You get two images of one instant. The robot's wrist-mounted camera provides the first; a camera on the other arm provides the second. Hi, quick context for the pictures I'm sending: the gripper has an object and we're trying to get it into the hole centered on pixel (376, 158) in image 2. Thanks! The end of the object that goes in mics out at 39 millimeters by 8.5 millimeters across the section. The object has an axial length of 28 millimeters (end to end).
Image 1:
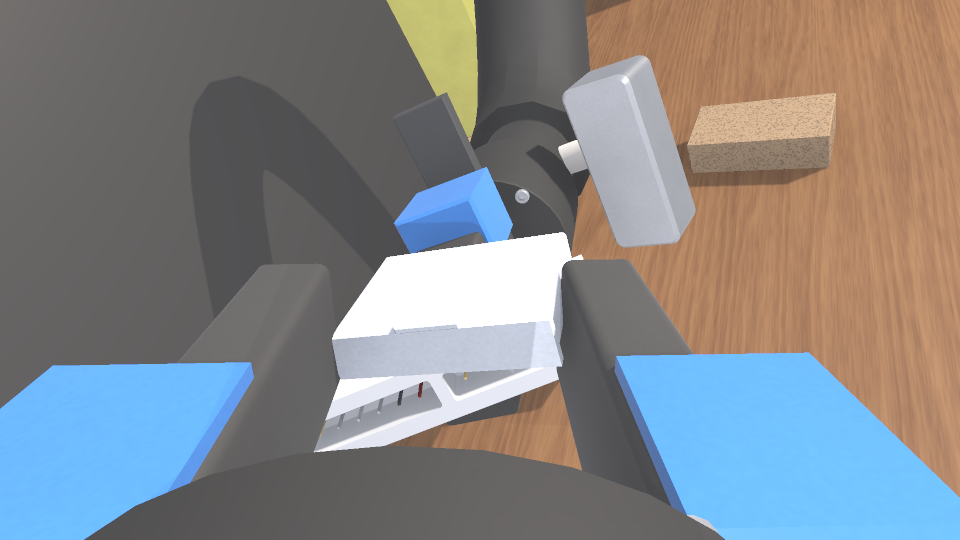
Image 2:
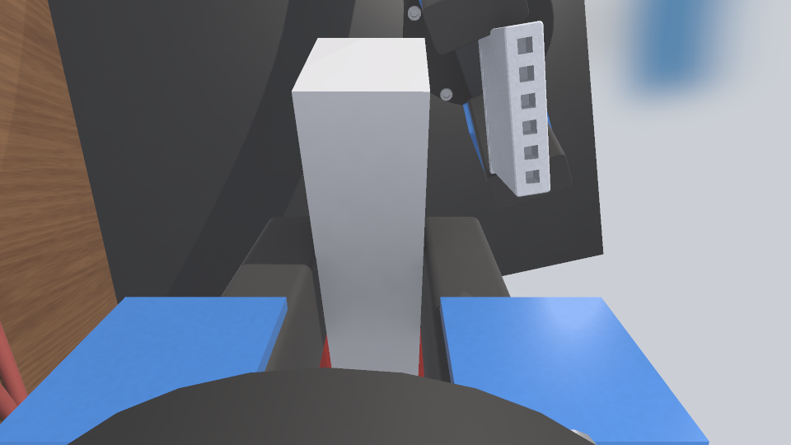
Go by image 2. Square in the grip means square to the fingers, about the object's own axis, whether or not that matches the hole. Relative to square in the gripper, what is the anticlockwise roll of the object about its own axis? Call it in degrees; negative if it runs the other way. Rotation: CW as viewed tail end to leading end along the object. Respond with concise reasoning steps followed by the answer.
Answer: Across its leading end, its midline runs from (523, 23) to (533, 194)
Square in the fingers, that would run from (498, 31) to (555, 188)
So it's rolled about 16° anticlockwise
So: +16
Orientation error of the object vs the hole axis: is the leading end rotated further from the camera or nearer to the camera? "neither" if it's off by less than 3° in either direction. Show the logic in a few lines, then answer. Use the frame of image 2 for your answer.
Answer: Leading end at (529, 114)
20 mm back along its center line: (506, 104)
If it were straight, that would be at (513, 81)
The difference has a component of 19.7 px further from the camera
At about 3.53 px/mm, that's 19.7 / 3.53 = 5.6 mm
Its tail end leans asin(5.6 / 20) = 16° that way, so its leading end points nearer to the camera
So: nearer
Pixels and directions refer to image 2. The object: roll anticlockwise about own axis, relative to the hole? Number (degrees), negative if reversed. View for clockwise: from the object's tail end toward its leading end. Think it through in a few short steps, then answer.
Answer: Across its leading end, its midline runs from (523, 23) to (533, 194)
Matched to the hole, that would run from (537, 22) to (521, 195)
So it's rolled about 9° clockwise
So: -9
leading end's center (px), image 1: (476, 262)
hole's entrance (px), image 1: (519, 360)
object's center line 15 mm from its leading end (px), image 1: (456, 305)
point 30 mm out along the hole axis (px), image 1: (532, 440)
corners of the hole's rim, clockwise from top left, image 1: (440, 374), (588, 316), (600, 346), (456, 401)
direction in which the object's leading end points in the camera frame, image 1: [0.23, -0.53, 0.81]
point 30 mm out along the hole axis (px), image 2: (381, 100)
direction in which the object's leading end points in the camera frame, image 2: [0.03, 0.35, -0.94]
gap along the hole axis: 14.5 mm
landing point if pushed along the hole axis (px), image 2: (543, 145)
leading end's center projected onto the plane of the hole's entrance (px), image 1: (475, 237)
